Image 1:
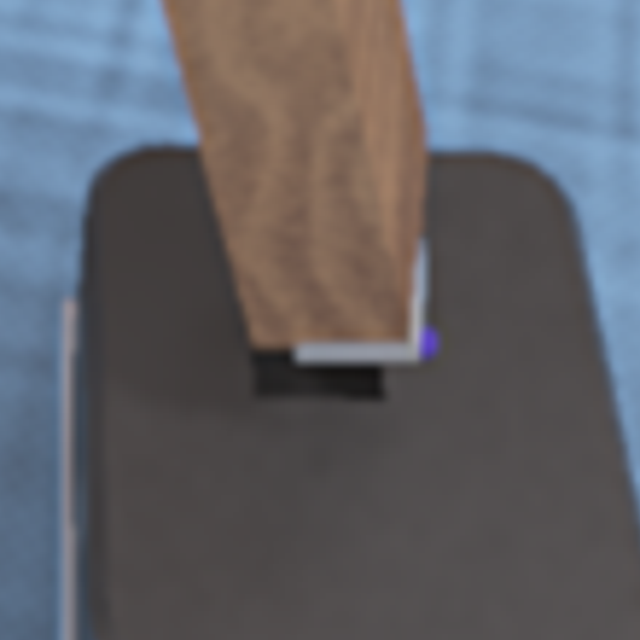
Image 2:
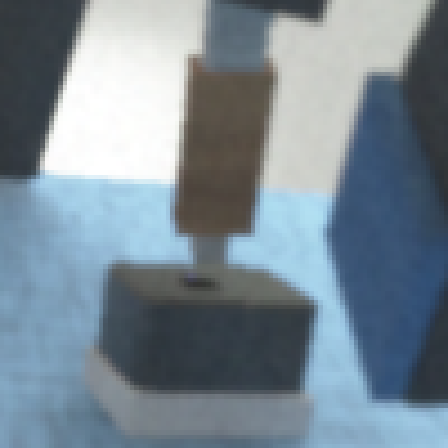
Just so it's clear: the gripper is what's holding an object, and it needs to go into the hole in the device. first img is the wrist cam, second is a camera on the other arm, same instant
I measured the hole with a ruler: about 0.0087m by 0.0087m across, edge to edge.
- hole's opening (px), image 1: [314, 341]
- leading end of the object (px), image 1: [363, 316]
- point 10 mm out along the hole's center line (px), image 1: [333, 251]
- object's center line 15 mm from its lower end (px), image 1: [325, 150]
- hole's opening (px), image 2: [200, 283]
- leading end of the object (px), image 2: [207, 256]
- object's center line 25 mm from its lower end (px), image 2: [220, 153]
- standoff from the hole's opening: 5.5 mm
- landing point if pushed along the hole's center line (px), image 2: [203, 280]
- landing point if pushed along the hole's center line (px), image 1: [352, 365]
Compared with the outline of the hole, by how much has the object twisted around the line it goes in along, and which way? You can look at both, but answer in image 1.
Clockwise, 11°.
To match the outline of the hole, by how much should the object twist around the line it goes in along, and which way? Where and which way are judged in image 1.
Anticlockwise, 11°.
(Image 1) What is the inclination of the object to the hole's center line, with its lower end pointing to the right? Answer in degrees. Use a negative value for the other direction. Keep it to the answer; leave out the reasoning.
17
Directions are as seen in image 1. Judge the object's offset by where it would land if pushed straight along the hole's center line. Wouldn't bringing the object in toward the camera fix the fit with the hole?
No
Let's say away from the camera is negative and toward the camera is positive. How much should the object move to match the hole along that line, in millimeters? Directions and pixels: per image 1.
-1.0 mm
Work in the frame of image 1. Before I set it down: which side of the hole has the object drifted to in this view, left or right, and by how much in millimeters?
Right, 2.7 millimeters
